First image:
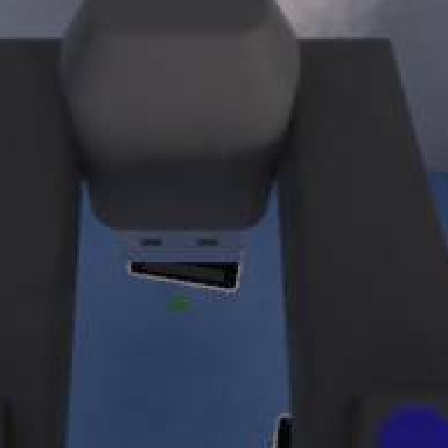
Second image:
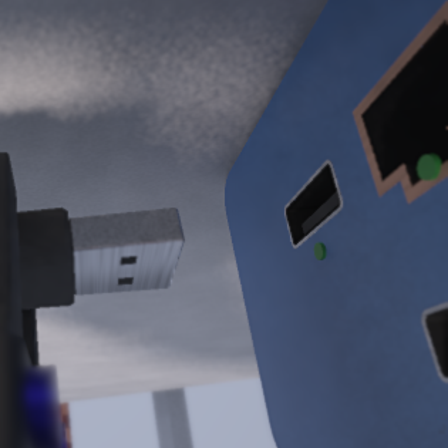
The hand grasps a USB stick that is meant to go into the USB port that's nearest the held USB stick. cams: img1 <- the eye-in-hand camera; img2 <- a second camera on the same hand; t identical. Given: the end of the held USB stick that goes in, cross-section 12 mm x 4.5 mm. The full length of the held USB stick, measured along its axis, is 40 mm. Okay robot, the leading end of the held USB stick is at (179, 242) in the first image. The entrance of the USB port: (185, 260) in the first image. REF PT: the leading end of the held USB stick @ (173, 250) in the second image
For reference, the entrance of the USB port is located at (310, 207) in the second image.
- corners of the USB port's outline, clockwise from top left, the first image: (137, 232), (241, 249), (234, 290), (129, 272)
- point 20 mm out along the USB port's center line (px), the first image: (186, 191)
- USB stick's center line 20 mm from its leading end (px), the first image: (179, 152)
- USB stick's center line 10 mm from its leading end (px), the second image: (88, 257)
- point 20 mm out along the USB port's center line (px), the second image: (133, 224)
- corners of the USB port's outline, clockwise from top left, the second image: (329, 161), (342, 205), (294, 246), (285, 209)
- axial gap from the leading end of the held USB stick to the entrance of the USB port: 16 mm
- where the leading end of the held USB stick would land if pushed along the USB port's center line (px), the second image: (318, 237)
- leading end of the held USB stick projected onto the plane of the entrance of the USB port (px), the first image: (179, 290)

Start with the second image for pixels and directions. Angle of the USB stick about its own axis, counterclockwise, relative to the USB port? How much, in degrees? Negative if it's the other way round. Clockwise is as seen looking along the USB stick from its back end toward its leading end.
10

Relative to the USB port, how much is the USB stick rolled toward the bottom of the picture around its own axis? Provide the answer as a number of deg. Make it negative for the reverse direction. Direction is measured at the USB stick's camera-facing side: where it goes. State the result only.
-10

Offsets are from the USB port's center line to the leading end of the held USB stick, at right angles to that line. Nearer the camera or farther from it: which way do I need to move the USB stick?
Farther from it.
